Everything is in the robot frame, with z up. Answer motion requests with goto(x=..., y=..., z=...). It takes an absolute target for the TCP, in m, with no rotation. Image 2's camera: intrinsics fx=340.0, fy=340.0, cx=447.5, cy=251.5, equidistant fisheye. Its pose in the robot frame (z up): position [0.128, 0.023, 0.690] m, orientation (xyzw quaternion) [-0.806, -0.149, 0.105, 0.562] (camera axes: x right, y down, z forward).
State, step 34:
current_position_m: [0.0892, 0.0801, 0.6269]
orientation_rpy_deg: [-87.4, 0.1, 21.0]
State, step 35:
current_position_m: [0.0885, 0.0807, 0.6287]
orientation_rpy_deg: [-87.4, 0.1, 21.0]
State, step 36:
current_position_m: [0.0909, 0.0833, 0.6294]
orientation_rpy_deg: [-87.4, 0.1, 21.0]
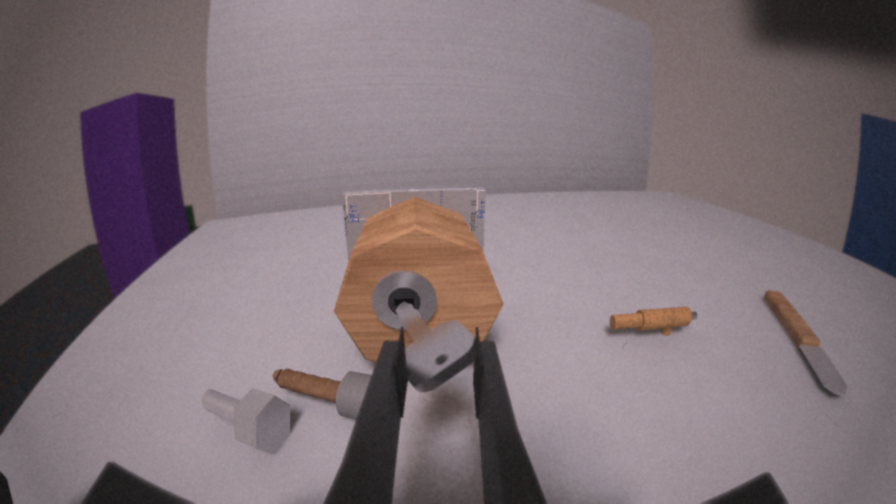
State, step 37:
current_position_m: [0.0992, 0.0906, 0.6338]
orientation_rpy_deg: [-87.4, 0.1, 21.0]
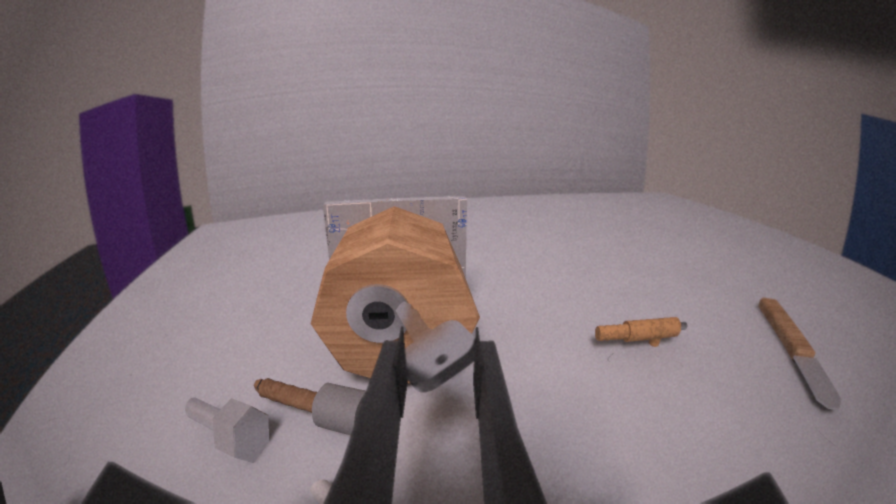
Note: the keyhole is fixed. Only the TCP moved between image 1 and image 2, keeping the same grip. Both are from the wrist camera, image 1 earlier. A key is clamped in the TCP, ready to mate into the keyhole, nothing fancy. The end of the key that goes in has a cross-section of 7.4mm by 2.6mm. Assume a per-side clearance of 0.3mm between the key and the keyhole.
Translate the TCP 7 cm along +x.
goto(x=0.1692, y=0.0906, z=0.6338)

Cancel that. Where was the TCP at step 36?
[0.0909, 0.0833, 0.6294]

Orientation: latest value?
[-87.4, 0.1, 21.0]

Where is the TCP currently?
[0.0992, 0.0906, 0.6338]
